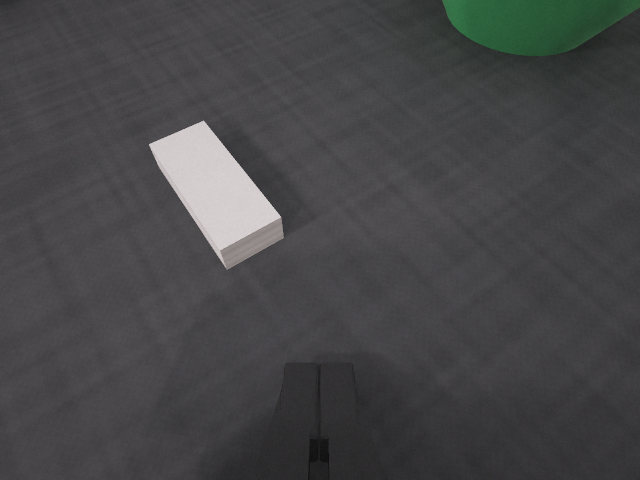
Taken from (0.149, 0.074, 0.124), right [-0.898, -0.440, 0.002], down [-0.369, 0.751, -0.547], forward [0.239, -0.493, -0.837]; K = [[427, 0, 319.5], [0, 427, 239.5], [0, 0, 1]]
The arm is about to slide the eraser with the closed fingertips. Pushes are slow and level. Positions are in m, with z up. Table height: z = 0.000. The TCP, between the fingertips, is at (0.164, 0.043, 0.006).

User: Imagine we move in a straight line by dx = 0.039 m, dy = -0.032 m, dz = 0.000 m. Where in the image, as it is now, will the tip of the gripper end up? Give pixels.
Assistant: (254, 234)

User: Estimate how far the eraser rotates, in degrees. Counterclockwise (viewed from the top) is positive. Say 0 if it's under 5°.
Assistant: 0

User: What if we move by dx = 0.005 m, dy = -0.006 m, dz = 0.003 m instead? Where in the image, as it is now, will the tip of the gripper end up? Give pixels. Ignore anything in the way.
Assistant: (311, 342)

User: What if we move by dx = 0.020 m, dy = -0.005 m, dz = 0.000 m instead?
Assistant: (264, 326)
